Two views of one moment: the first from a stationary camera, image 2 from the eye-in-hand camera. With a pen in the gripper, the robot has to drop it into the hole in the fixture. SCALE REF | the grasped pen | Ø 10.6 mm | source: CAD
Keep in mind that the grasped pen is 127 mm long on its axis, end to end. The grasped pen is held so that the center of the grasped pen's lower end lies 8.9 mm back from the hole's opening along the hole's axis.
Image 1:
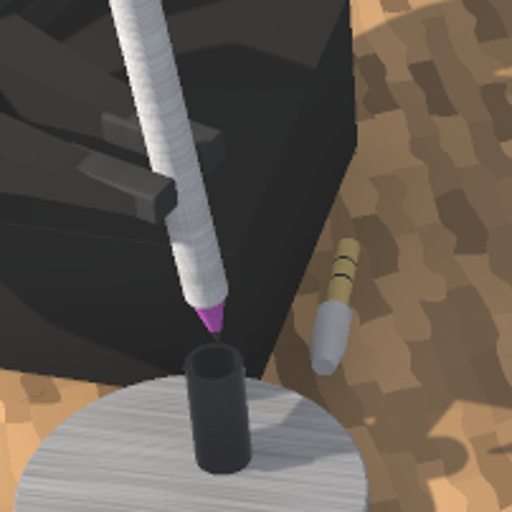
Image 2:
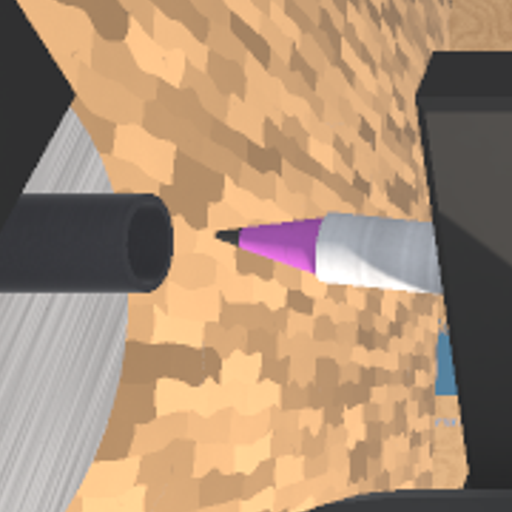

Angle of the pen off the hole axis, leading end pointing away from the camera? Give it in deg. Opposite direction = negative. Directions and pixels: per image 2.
-2

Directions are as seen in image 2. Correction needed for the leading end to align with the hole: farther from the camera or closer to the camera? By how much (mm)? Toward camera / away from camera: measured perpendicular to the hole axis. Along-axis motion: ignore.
Closer, 1.9 mm

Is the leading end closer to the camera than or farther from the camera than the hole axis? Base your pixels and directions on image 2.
Farther

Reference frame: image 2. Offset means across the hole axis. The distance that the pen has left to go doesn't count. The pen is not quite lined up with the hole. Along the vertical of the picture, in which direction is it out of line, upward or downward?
Upward

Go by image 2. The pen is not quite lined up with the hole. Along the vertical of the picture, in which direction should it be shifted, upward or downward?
Downward
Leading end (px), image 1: (217, 339)
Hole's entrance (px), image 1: (213, 362)
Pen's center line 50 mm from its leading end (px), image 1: (181, 191)
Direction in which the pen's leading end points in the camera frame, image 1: [0.12, 0.66, 0.74]
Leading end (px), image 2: (215, 234)
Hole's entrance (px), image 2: (149, 242)
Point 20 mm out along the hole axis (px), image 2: (284, 242)
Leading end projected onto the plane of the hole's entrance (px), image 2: (155, 234)
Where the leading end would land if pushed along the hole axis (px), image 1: (220, 366)
